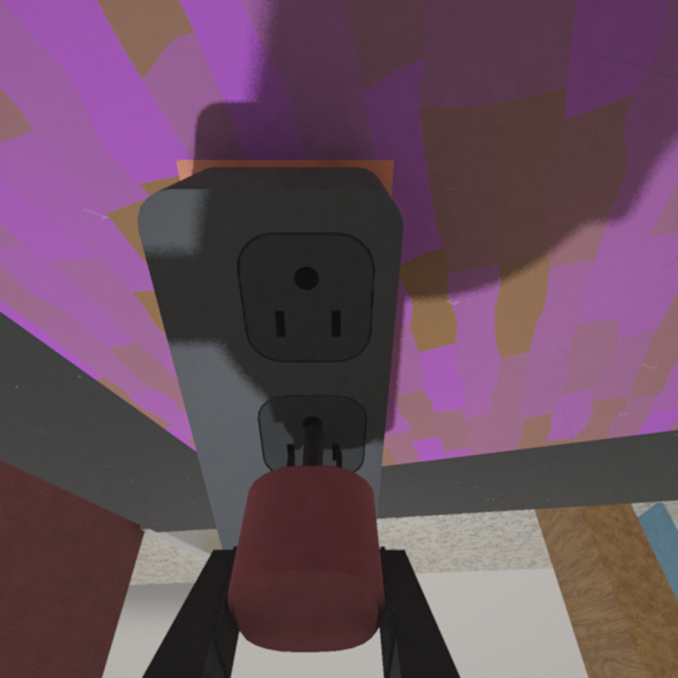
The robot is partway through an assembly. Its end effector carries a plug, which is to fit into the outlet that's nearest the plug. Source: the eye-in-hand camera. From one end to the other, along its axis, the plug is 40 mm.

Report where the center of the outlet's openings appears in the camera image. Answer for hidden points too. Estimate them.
x=313, y=439

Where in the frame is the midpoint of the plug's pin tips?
x=314, y=444

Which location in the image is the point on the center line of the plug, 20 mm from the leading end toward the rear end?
x=311, y=516

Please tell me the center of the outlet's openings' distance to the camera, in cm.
11.0 cm

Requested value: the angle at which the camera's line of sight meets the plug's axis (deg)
49

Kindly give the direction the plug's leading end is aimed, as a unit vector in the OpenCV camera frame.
[-0.01, -0.56, 0.83]

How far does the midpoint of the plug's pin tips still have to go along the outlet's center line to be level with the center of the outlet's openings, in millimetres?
4 mm

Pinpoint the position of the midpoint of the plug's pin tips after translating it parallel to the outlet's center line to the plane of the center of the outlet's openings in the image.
x=315, y=433

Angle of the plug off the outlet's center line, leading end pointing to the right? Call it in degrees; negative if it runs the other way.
-1

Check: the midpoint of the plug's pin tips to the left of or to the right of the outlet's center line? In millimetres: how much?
1 mm right

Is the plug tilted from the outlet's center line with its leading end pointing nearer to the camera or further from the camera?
nearer

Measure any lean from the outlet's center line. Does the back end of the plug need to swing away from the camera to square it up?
No

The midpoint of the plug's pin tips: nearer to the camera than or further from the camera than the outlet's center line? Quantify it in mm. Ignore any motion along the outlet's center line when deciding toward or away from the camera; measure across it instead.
2 mm nearer

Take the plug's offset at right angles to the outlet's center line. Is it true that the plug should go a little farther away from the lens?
Yes
